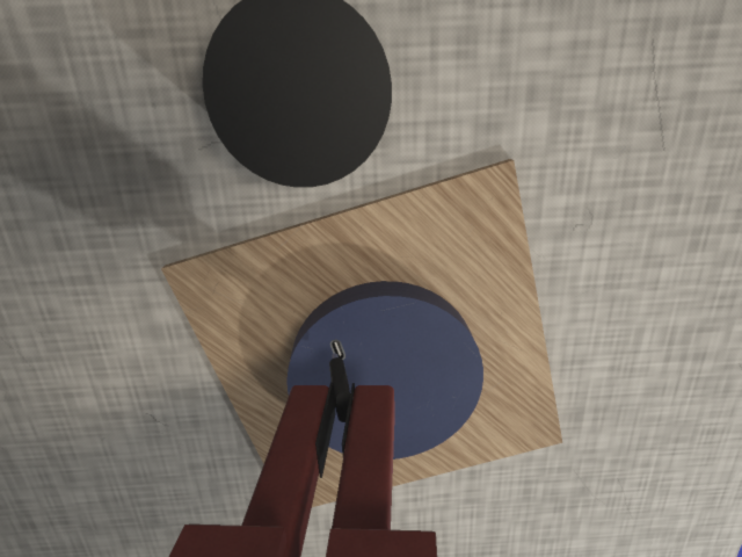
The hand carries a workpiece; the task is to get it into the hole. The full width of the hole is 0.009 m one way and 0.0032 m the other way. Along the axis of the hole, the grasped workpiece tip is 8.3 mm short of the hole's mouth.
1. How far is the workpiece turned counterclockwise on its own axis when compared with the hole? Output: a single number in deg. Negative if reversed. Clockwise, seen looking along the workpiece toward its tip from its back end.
-14

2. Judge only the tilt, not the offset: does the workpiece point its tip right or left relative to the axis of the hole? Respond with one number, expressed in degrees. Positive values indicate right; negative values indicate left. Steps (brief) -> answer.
Tip at (335, 362)
20 mm back along its center line: (341, 392)
If it were straight, that would be at (333, 393)
The difference has a component of 7.3 px right
At about 2.8 px/mm, that's 7.3 / 2.8 = 2.6 mm
Its back end leans asin(2.6 / 20) = 7° that way, so its tip points left
=> -7

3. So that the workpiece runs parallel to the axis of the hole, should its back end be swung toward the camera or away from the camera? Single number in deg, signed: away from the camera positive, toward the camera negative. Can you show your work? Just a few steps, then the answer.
Tip at (335, 362)
20 mm back along its center line: (341, 392)
If it were straight, that would be at (333, 393)
The difference has a component of 1.2 px toward the camera
At about 2.3 px/mm, that's 1.2 / 2.3 = 0.5 mm
Its back end leans asin(0.5 / 20) = 1° that way, so its tip points away from the camera
=> +1

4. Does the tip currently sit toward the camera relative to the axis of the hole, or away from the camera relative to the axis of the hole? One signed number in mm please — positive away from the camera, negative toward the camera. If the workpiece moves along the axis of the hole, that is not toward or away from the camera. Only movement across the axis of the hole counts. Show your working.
Tip at (335, 362), hole at (337, 350)
Gap along the axis ≈ 8.3 mm
Pushed straight in, it lands at (336, 350)
Its miss has a component of 0.8 px away from the camera
Scale that way ≈ 2.07 px/mm
Offset = 0.8 / 2.07 = 0.4 mm
=> +0.4
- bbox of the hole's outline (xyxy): [331, 341, 343, 359]
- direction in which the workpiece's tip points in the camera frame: [-0.17, -0.37, 0.91]
